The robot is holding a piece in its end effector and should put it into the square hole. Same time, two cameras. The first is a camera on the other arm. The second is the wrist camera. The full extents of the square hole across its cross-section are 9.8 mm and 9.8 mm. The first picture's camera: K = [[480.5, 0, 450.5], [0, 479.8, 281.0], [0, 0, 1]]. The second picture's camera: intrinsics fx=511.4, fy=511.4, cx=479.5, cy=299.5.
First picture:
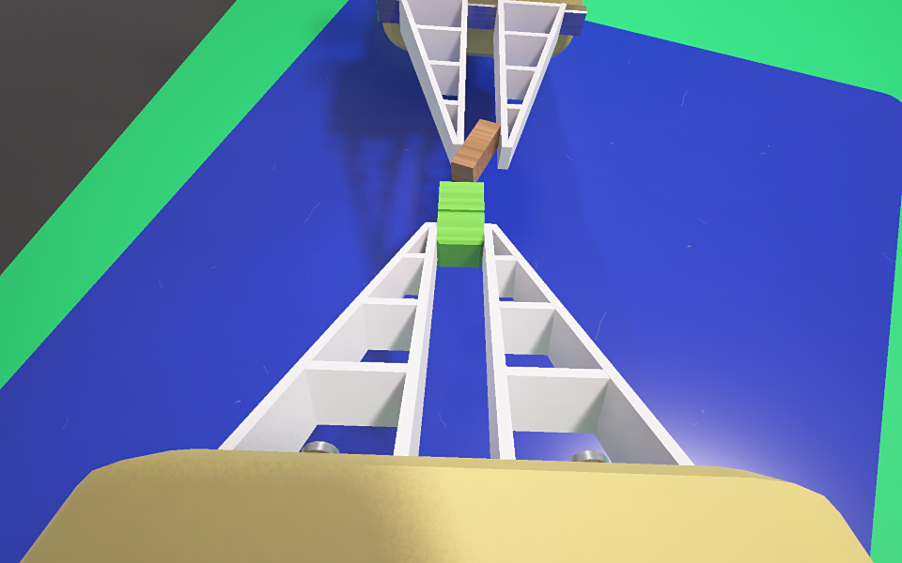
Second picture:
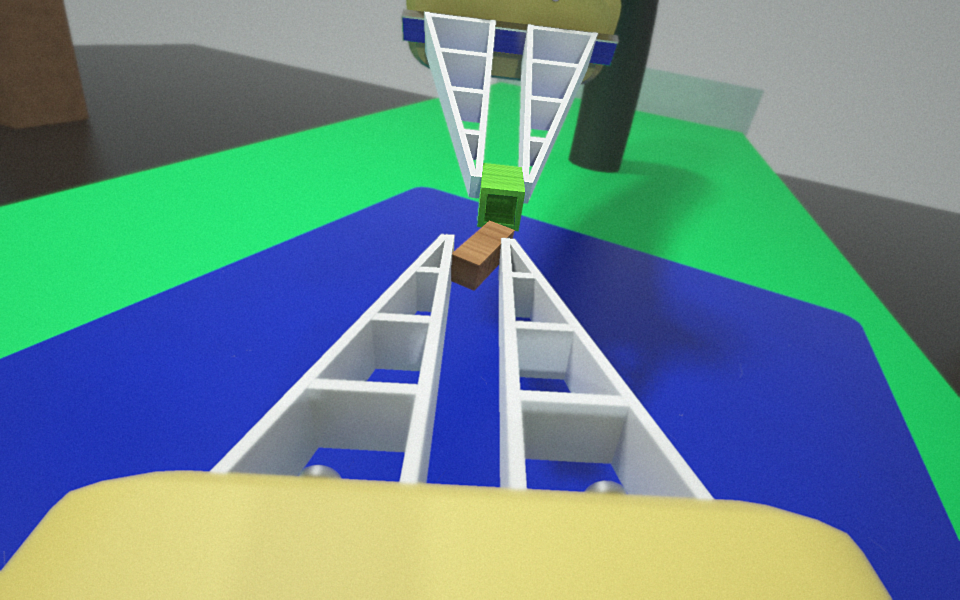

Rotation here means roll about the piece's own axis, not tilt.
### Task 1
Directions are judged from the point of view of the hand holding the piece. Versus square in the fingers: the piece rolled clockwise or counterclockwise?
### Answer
clockwise
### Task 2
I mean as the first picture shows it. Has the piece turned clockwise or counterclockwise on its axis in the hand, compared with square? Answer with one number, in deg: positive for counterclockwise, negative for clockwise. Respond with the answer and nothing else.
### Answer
7
